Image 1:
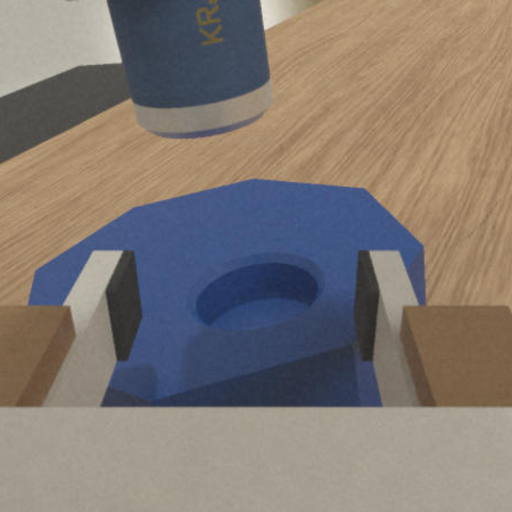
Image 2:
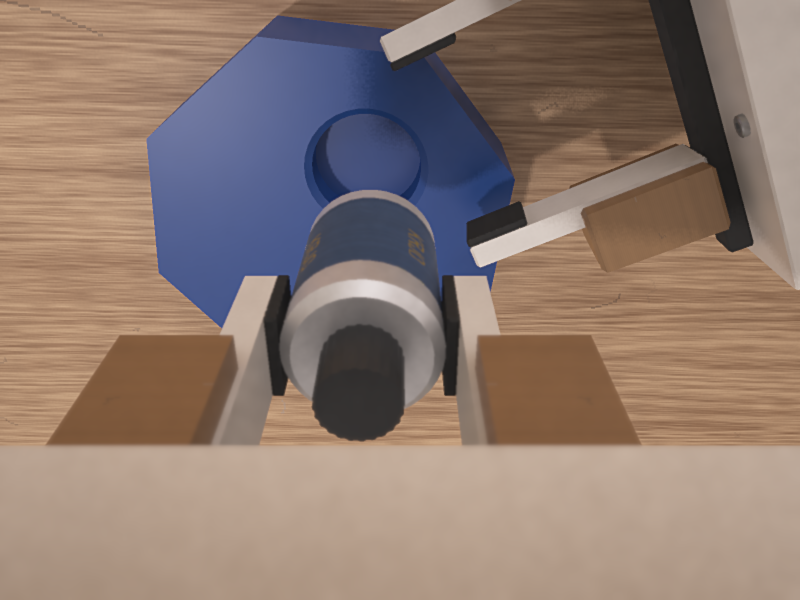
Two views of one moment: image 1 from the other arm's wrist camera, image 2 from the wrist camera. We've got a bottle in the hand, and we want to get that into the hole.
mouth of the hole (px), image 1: (255, 288)
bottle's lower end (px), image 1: (207, 117)
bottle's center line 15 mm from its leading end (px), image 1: (192, 41)
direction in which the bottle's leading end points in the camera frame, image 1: [0.12, 0.84, 0.53]
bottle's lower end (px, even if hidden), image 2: (371, 245)
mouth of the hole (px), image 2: (366, 170)
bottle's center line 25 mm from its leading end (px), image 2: (367, 302)
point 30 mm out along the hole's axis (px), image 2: (360, 216)
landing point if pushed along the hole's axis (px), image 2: (378, 173)
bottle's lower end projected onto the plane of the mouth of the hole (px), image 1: (246, 295)

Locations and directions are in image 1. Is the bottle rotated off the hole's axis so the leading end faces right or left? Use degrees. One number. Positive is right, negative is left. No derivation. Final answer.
-2

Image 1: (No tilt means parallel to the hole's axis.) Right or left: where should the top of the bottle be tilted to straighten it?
left

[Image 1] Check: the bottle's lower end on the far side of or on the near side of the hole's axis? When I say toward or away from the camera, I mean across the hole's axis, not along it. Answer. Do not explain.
near side

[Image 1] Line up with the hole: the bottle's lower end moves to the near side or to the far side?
far side

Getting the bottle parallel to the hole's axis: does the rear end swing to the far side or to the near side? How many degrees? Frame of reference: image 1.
far side, 1 deg

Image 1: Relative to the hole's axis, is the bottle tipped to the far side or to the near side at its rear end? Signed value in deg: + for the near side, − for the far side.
+1

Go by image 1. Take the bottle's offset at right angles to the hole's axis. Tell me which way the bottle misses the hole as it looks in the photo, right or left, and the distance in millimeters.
Left, 2.5 millimeters

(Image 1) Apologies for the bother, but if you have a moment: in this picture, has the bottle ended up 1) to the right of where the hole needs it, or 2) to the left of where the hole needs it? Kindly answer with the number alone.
2
